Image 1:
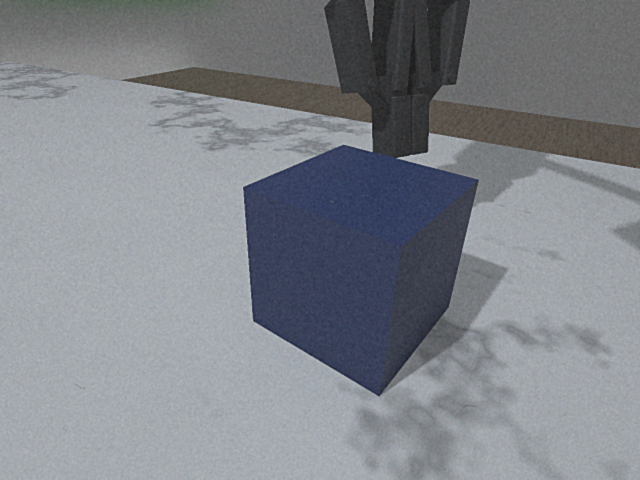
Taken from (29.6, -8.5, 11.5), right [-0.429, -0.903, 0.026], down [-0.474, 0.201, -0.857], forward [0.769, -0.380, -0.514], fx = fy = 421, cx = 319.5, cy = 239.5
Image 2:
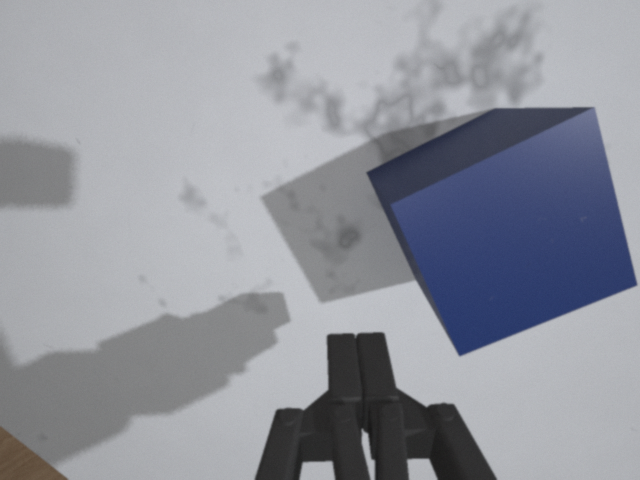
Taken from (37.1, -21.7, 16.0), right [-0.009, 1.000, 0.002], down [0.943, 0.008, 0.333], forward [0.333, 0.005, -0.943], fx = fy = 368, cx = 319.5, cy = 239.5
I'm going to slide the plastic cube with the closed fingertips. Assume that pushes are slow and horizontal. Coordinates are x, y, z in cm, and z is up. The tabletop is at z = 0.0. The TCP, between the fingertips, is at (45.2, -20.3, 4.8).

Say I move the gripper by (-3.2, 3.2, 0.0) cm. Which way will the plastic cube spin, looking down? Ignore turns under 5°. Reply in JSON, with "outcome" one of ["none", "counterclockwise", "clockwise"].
{"outcome": "none"}
